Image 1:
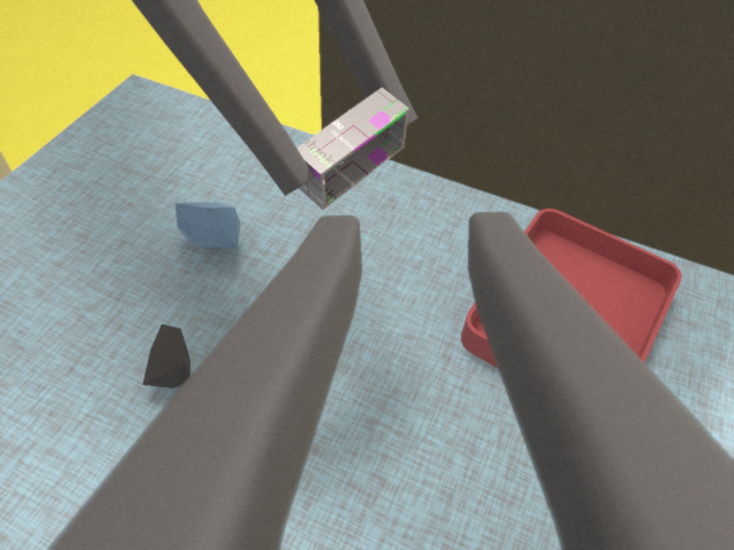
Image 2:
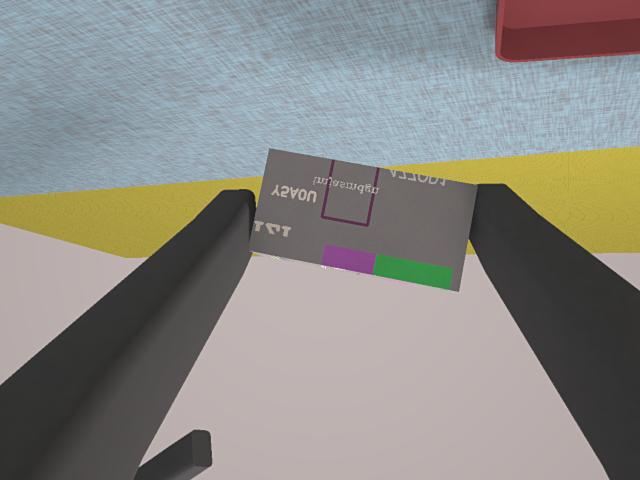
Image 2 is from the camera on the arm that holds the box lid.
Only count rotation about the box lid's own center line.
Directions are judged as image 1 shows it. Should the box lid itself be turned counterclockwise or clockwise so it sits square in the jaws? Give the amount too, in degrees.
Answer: clockwise, 12°
